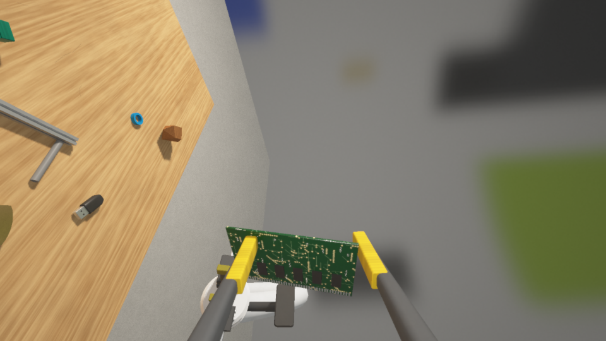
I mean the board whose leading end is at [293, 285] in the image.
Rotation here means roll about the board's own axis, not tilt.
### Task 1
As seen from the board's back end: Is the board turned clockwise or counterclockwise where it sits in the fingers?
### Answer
Clockwise
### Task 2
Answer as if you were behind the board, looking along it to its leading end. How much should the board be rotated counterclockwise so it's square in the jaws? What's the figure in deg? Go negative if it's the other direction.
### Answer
12
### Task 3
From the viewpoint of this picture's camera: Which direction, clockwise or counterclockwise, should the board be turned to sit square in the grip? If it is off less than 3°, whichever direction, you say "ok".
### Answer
Counterclockwise
